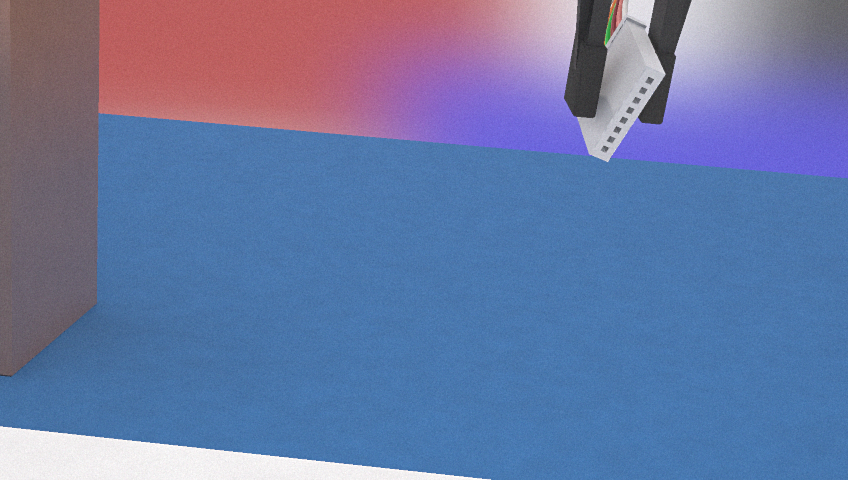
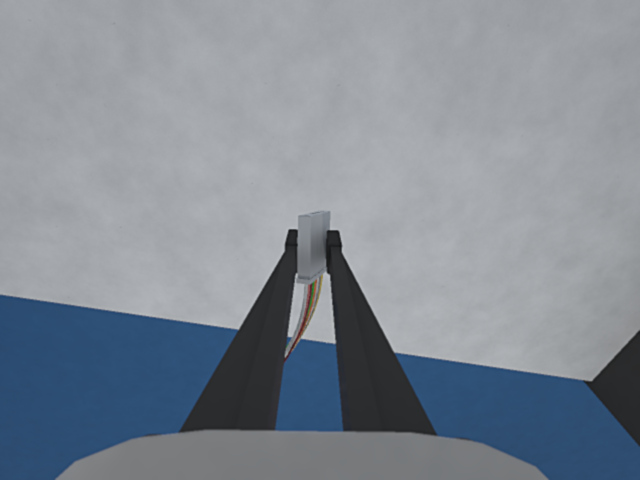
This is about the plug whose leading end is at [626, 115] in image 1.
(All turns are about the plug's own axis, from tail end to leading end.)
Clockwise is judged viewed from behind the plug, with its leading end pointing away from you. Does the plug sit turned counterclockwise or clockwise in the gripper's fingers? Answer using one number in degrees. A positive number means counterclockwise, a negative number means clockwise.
19
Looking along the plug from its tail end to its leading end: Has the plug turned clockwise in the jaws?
no
